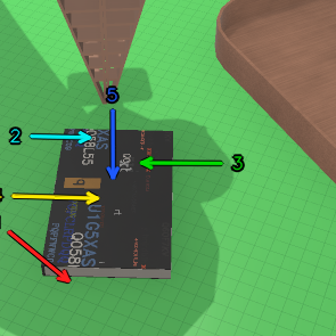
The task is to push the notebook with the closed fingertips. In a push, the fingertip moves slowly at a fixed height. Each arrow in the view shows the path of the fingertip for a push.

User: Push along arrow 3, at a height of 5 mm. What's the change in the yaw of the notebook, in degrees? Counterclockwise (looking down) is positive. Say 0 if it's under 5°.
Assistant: 16
